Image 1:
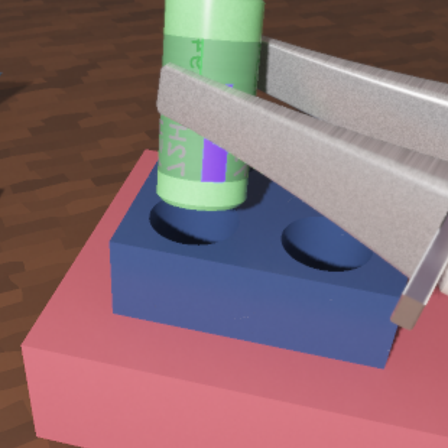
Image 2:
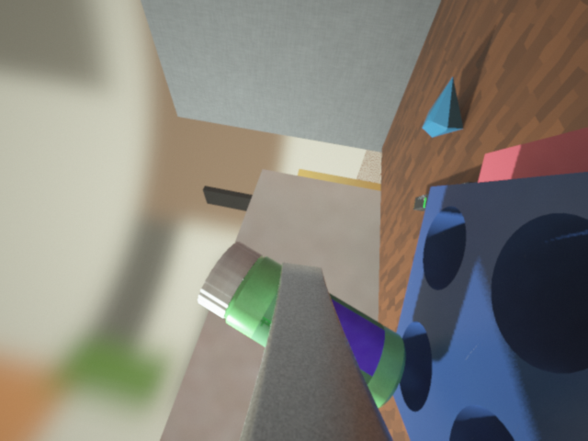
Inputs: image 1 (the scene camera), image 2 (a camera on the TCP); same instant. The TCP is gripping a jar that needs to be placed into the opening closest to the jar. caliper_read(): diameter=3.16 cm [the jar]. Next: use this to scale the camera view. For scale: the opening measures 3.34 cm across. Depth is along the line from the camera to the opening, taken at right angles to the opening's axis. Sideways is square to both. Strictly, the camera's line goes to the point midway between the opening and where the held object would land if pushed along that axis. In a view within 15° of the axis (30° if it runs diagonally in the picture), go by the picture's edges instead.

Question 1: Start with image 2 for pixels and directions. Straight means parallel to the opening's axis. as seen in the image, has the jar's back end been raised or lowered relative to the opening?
it's been raised.
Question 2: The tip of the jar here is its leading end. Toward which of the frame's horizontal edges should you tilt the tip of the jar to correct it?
Toward the top edge
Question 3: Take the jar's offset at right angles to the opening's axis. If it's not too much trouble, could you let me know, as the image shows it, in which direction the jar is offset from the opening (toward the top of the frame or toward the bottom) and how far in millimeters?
Toward the bottom of the frame, 5.3 mm
